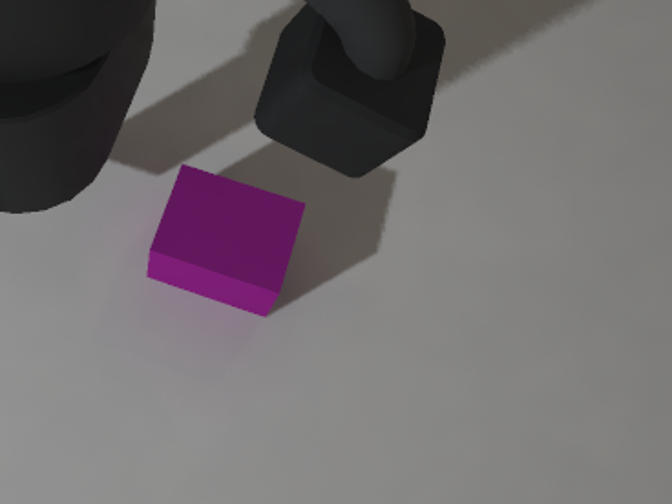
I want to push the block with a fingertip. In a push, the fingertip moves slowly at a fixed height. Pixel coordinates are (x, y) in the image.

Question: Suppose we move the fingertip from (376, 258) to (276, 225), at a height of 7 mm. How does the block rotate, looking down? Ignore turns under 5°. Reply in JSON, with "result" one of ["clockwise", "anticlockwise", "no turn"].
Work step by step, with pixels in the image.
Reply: In the image, it goes mostly left.
The center of mass is at (224, 241). Projected to the push's height, it's at (221, 248).
The push's line passes above the center of mass.
Pushing left, above the center of mass, turns it counterclockwise.
Answer: {"result": "anticlockwise"}
